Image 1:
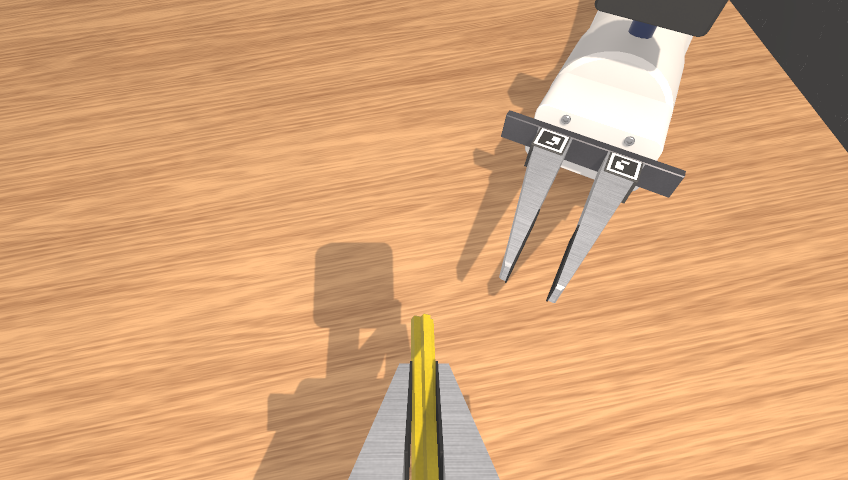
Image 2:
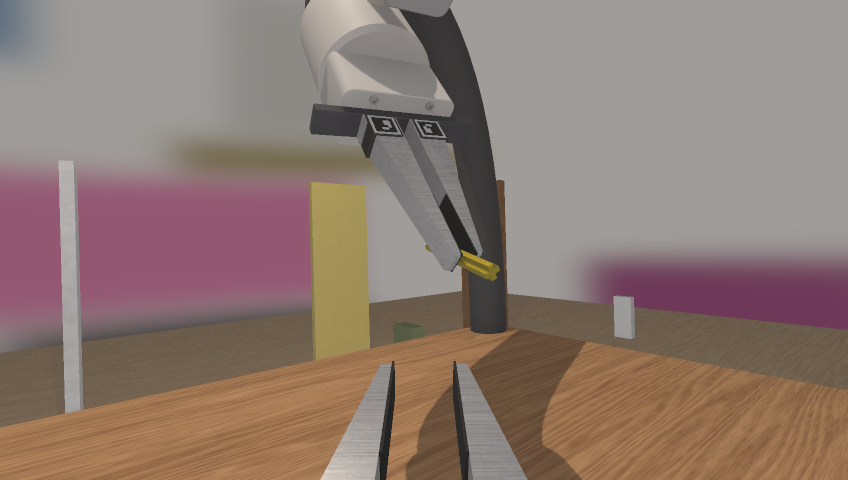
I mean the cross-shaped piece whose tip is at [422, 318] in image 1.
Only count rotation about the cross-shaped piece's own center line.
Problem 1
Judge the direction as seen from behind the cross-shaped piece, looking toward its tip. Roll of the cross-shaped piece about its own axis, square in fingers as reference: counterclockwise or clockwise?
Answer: clockwise
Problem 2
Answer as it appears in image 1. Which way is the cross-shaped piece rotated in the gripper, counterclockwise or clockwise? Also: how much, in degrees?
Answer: clockwise, 25°
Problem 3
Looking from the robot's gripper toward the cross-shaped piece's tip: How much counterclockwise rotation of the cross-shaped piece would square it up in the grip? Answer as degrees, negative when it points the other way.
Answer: 25
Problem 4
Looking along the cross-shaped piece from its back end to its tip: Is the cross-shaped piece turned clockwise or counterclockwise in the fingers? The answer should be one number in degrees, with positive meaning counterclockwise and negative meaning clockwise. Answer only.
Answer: -25
